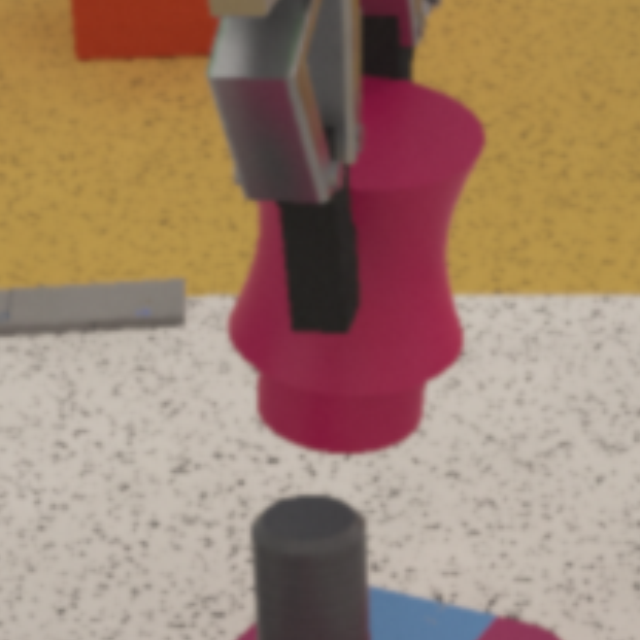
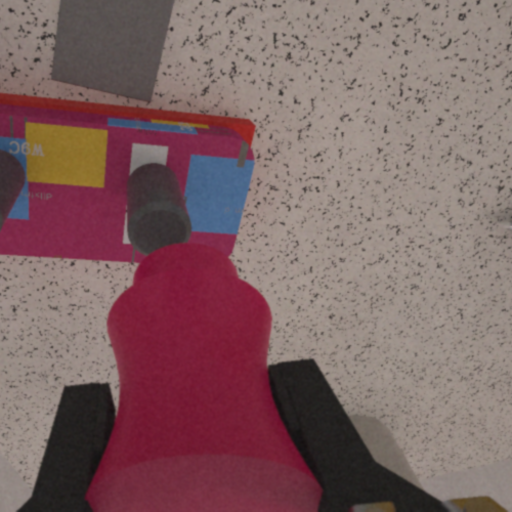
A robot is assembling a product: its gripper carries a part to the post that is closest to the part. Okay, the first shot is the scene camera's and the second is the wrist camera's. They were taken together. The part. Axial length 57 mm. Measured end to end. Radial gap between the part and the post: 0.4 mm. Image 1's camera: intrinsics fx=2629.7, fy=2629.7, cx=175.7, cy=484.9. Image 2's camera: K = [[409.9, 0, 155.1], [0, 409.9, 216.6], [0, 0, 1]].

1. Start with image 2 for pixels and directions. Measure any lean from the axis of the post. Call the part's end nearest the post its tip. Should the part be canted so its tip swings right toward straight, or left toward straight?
Left

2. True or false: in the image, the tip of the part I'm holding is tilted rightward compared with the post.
True

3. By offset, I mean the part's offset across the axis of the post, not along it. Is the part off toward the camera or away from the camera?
away from the camera

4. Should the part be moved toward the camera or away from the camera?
toward the camera

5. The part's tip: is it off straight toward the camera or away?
Toward, by 7°.

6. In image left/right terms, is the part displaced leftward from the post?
No
